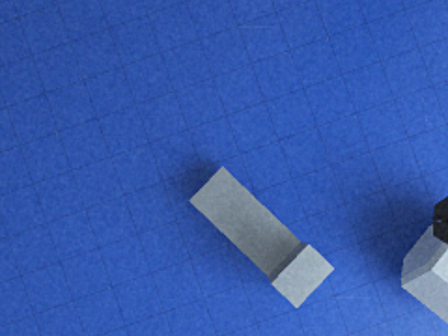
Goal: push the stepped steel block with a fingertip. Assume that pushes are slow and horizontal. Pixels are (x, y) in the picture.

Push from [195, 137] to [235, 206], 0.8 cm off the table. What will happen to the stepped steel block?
It slides along with almost no turn.
